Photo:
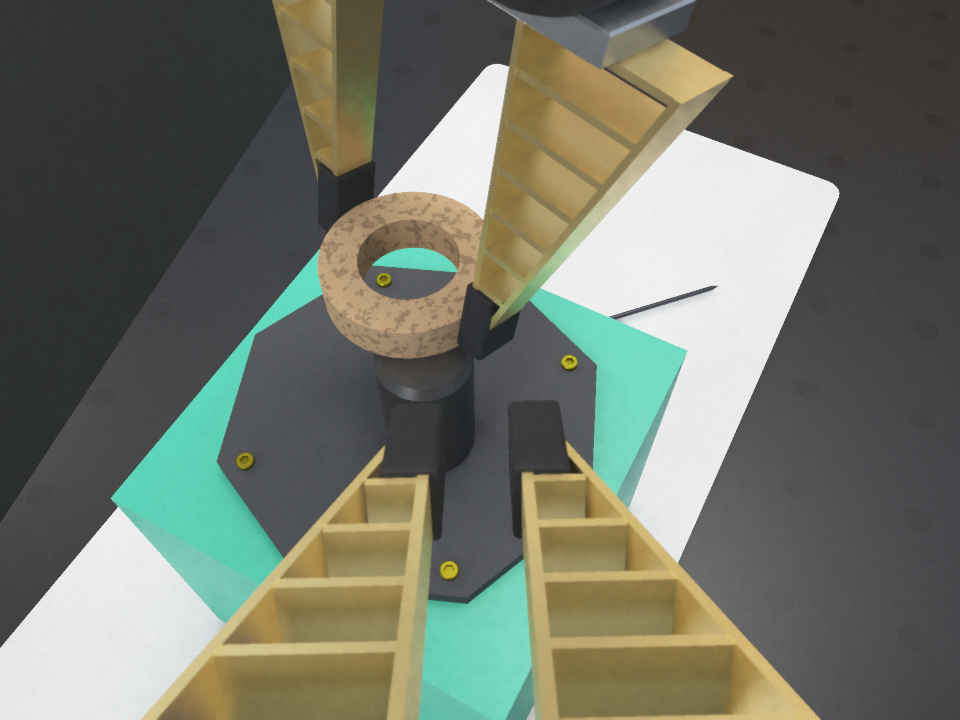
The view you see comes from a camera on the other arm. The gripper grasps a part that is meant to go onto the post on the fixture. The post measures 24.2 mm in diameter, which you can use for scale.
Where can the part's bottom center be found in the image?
(411, 285)
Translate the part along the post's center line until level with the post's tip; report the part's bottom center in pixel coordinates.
(411, 286)
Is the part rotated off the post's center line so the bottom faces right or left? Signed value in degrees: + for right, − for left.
0
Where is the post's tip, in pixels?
(423, 353)
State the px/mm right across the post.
4.2
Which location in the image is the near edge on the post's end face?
(427, 389)
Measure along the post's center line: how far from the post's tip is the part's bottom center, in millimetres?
0.3 mm
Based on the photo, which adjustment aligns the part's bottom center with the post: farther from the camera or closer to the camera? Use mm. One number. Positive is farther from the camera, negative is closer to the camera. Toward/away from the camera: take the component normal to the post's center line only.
-20.4
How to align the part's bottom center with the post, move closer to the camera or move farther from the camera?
Closer
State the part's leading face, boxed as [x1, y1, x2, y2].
[324, 220, 498, 358]
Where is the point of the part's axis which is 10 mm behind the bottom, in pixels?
(408, 260)
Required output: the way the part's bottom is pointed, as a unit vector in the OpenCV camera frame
[0.01, 0.54, 0.84]
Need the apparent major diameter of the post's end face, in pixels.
85
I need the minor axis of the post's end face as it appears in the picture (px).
70
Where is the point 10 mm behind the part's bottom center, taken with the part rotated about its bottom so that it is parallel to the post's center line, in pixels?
(409, 260)
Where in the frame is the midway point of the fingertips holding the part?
(411, 279)
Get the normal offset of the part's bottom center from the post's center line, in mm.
20.4
